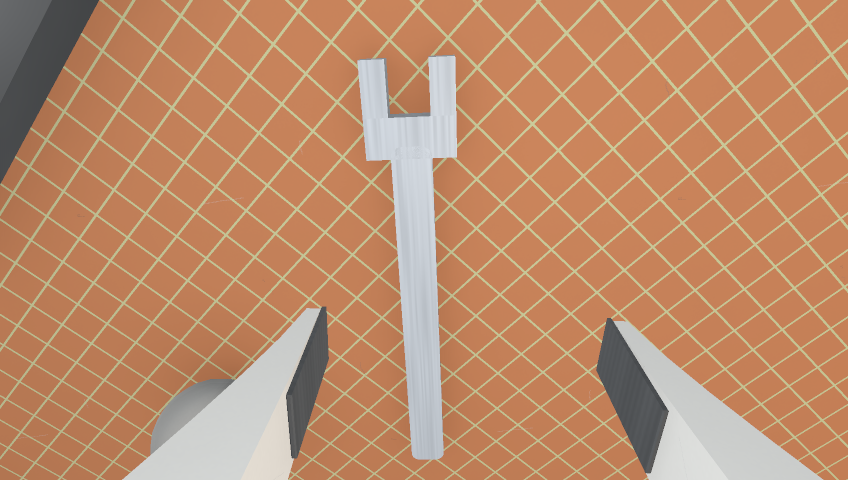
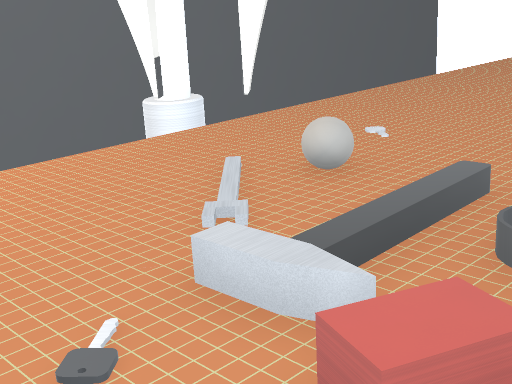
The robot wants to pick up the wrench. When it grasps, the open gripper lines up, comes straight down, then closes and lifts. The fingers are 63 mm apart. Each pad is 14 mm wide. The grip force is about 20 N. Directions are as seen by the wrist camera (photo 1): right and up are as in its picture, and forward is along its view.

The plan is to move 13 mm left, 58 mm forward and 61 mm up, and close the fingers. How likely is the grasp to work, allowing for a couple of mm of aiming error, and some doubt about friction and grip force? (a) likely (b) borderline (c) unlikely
b

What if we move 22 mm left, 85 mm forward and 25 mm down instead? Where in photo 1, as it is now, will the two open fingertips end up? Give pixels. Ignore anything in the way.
(312, 356) and (469, 363)

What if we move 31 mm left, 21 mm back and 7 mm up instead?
(139, 316) and (475, 329)
